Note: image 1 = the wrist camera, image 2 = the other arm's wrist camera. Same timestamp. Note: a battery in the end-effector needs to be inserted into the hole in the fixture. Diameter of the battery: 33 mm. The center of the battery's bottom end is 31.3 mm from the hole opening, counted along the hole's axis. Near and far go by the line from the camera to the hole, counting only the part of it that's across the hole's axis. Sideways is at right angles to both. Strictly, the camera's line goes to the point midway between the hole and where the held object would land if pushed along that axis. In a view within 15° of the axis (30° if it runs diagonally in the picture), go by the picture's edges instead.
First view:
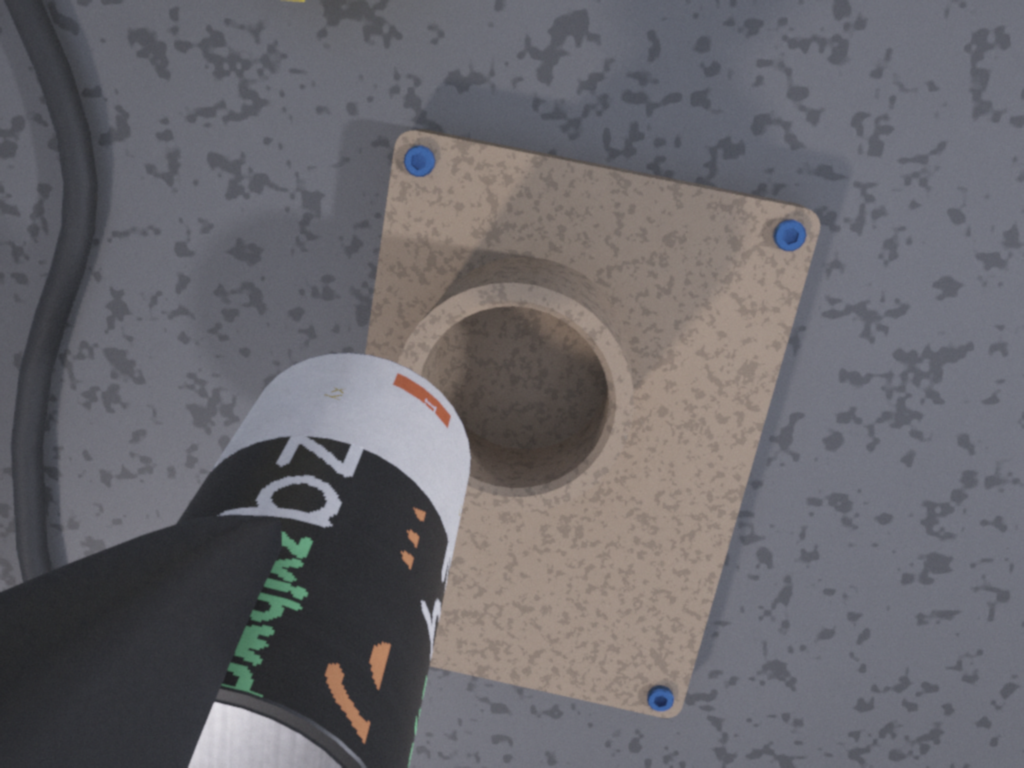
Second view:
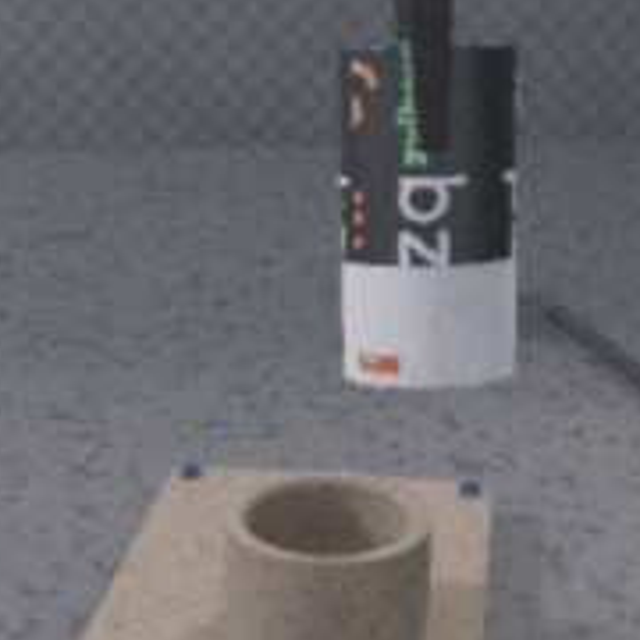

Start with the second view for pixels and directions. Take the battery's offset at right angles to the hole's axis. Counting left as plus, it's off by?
-19.5 mm
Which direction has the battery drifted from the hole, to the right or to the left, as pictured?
It has drifted to the right.
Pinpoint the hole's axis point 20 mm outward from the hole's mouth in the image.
(329, 424)
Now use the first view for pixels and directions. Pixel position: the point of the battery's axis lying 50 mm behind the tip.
(249, 720)
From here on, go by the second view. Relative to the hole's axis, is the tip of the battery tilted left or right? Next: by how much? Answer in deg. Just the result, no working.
Right, 2.6°
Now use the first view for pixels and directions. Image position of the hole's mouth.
(512, 402)
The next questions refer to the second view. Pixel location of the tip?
(429, 373)
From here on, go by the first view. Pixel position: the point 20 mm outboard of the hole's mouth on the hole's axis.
(499, 442)
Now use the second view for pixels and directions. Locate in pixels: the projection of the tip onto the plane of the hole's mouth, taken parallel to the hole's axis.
(423, 516)
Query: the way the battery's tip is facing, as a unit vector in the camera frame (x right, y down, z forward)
[0.04, 0.96, 0.28]
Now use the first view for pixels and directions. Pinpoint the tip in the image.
(359, 451)
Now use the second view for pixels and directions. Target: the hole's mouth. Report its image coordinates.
(328, 514)
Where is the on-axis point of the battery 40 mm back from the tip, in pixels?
(427, 163)
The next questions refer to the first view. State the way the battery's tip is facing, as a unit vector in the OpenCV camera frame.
[0.07, -0.46, 0.88]
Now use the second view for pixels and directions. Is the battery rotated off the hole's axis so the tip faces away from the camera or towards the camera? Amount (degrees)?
Towards, 10.5°
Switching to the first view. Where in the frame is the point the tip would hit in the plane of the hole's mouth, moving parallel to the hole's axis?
(404, 387)
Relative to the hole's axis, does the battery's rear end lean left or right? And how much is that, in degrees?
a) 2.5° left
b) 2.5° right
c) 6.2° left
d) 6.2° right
d
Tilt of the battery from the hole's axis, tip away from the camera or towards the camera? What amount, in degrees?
Towards, 8.9°
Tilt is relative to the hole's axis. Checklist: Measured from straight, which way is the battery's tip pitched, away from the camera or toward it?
The tip is pitched 8.9° toward the camera.
